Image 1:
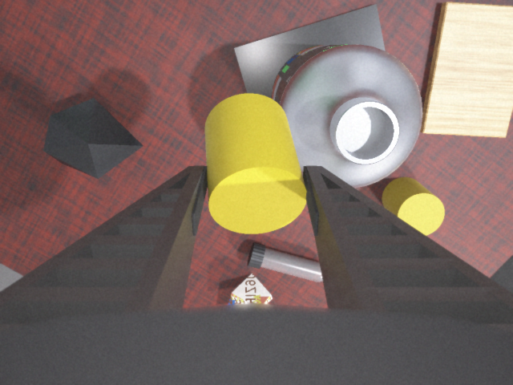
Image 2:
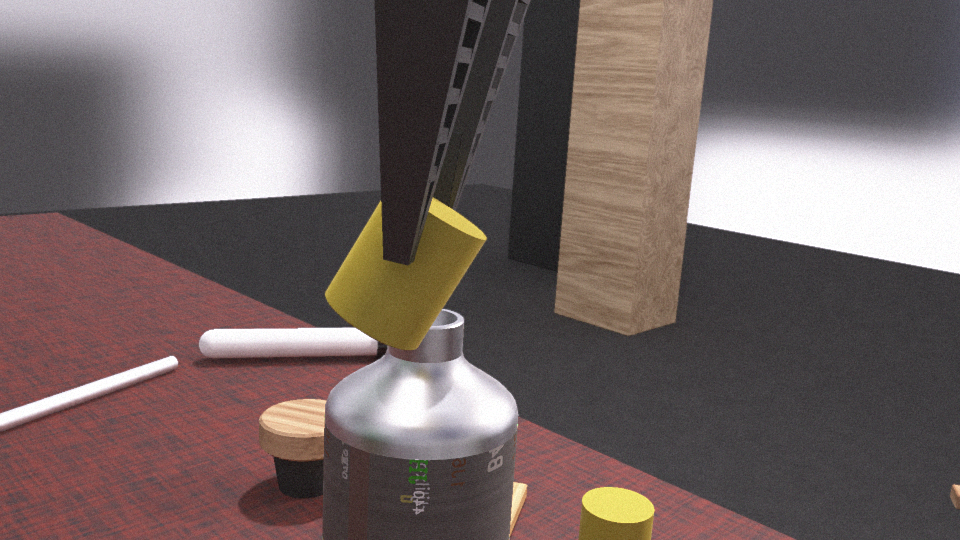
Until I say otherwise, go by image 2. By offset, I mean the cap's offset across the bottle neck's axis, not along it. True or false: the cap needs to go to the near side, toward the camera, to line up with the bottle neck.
False
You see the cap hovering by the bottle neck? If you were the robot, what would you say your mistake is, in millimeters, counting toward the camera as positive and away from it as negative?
+34.3 mm
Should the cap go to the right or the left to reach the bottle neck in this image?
The right
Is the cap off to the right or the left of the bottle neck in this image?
The left
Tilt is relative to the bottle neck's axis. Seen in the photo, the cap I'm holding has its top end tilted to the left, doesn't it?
No
